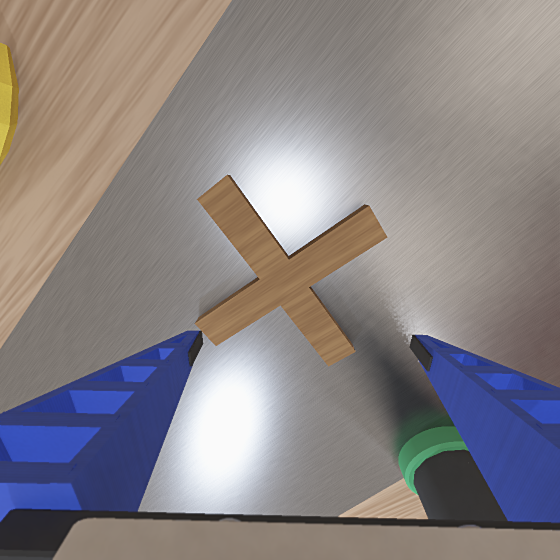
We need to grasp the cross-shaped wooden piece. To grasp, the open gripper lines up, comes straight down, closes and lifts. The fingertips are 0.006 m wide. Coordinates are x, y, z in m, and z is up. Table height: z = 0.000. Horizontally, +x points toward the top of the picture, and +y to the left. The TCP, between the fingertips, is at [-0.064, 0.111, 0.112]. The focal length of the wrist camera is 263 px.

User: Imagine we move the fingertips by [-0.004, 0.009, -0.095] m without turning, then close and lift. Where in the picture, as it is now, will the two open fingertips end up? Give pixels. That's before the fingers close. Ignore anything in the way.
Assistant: [227, 270] and [340, 272]

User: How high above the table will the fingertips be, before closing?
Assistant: 0.017 m

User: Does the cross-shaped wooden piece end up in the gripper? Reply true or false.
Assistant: false

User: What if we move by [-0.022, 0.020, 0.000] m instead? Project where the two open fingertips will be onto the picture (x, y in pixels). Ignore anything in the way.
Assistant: [163, 379] and [355, 383]

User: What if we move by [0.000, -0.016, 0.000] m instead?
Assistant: [241, 337] and [449, 341]
